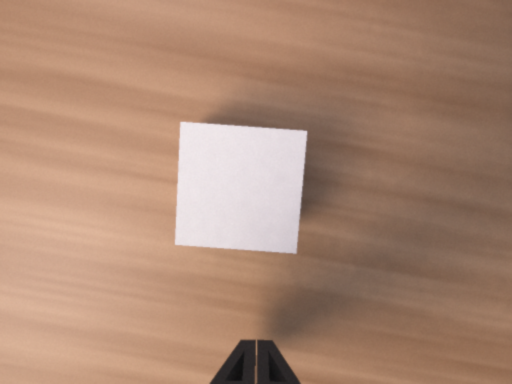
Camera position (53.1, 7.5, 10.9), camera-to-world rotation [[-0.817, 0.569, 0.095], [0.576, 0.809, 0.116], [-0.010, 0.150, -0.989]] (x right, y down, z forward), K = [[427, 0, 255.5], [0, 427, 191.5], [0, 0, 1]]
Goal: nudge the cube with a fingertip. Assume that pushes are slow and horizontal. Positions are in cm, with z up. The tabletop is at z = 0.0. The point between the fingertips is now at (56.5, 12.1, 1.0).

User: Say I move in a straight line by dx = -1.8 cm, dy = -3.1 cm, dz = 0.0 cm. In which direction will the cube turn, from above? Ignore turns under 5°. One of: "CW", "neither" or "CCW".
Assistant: neither

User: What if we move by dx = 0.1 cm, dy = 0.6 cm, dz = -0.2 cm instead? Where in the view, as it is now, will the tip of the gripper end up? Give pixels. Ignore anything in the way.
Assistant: (264, 374)
